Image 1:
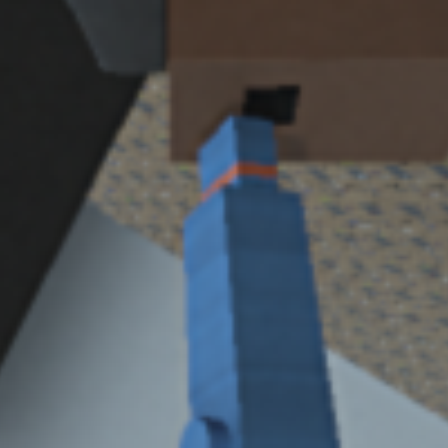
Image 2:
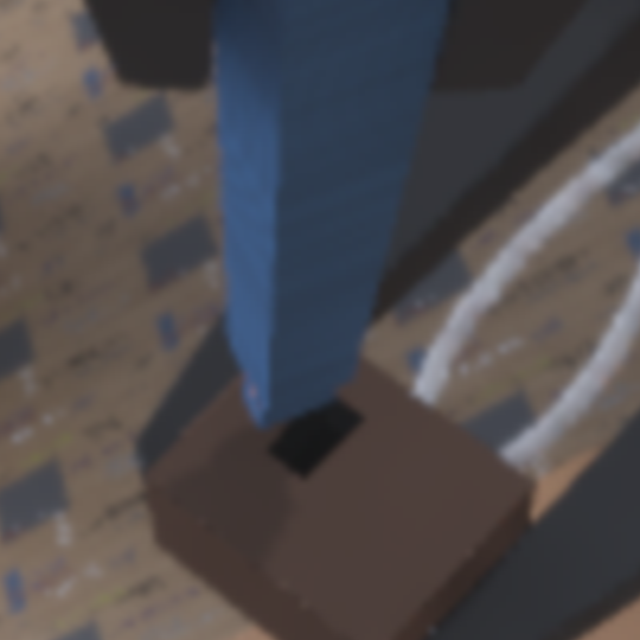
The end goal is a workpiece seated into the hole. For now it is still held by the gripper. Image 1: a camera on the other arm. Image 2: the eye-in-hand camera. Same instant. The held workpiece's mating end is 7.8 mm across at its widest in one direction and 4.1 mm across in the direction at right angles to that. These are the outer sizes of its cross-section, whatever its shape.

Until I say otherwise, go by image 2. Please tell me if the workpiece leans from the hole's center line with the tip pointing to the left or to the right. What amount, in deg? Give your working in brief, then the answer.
Tip at (287, 398)
50 mm back along its center line: (316, 99)
If it were straight, that would be at (268, 89)
The difference has a component of 47.6 px to the right
At about 13.28 px/mm, that's 47.6 / 13.28 = 3.6 mm
Its back end leans asin(3.6 / 50) = 4° that way, so its tip points to the left
Final answer: left, 4°

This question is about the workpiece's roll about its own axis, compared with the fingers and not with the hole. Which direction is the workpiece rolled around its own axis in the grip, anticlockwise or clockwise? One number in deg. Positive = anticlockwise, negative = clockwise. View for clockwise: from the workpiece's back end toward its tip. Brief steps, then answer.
Across its tip, its midline runs from (250, 414) to (324, 383)
Square in the fingers, that would run from (246, 399) to (328, 398)
So it's rolled about 24° anticlockwise
Final answer: 24

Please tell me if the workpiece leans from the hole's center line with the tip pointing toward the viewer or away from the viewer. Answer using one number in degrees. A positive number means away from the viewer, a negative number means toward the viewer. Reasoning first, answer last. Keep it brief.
If it were straight, the workpiece would be seen about 28° from end-on
It's seen about 27° from end-on
Its back end leans 28 - 27 = 1° toward the viewer, so its tip points away from the viewer
Final answer: 1

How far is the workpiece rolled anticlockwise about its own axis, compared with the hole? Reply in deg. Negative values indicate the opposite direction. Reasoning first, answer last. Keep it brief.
Across its tip, its midline runs from (250, 414) to (324, 383)
Matched to the hole, that would run from (260, 426) to (314, 371)
So it's rolled about 23° clockwise
Final answer: -23

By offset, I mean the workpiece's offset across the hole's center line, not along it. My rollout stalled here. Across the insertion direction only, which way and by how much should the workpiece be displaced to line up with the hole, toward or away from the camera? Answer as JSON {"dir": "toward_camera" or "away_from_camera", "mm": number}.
{"dir": "toward_camera", "mm": 2.4}

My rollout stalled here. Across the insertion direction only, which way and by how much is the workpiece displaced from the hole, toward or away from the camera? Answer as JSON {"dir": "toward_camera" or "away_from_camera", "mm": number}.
{"dir": "away_from_camera", "mm": 2.4}

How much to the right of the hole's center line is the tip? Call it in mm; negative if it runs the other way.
-2.5

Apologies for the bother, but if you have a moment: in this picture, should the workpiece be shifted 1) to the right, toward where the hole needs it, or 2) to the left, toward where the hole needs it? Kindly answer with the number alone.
1
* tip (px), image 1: (234, 135)
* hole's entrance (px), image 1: (269, 106)
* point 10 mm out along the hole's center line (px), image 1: (271, 204)
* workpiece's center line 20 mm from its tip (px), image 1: (252, 333)
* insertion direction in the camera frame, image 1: [0.00, -0.97, 0.25]
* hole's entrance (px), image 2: (315, 434)
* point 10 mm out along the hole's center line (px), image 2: (313, 384)
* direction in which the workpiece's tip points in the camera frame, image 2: [0.02, 0.41, 0.91]
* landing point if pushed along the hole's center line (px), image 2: (288, 413)
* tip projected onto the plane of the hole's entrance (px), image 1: (234, 106)

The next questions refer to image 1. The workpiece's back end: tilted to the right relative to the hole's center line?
yes
